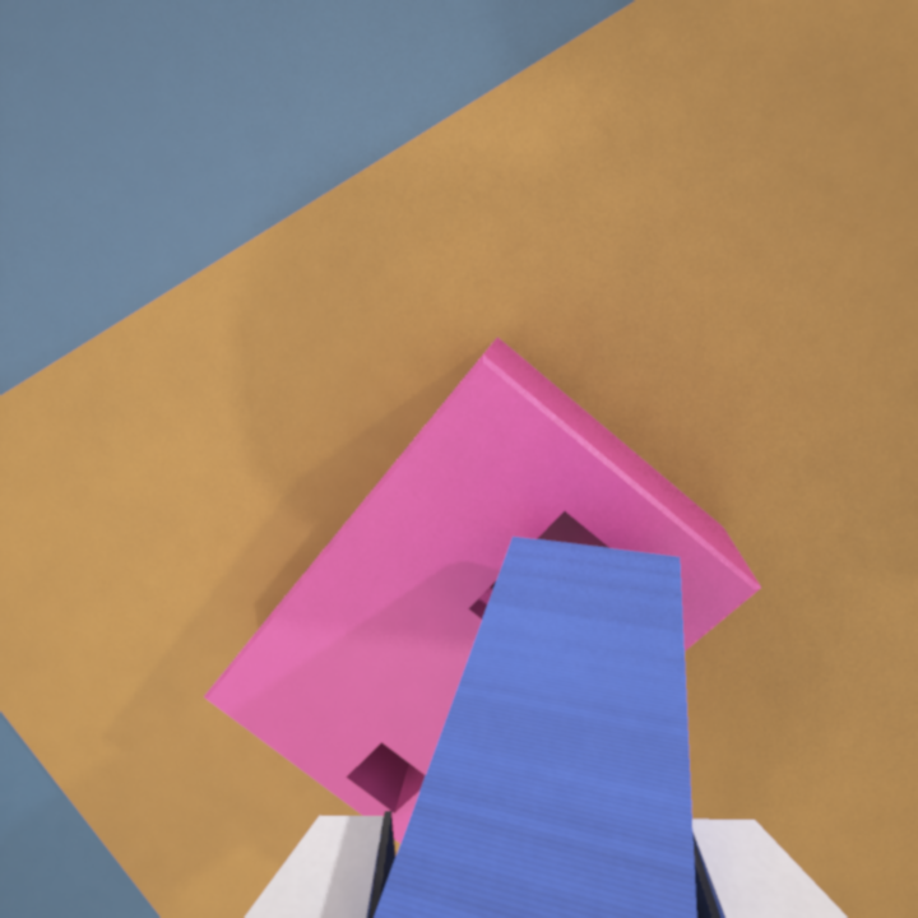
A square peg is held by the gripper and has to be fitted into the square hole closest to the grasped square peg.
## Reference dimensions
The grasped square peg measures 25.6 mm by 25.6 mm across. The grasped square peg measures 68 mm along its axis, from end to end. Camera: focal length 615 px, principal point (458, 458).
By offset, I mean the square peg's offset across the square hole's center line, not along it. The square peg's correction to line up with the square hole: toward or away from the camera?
Away

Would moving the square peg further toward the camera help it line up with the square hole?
No

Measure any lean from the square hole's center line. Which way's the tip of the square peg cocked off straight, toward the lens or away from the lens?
Toward

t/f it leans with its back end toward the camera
false

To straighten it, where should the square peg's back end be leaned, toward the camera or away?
It should be leaned toward the camera.

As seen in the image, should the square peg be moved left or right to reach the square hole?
Left

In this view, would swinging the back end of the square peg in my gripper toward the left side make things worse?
Yes

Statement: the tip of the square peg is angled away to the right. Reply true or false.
true
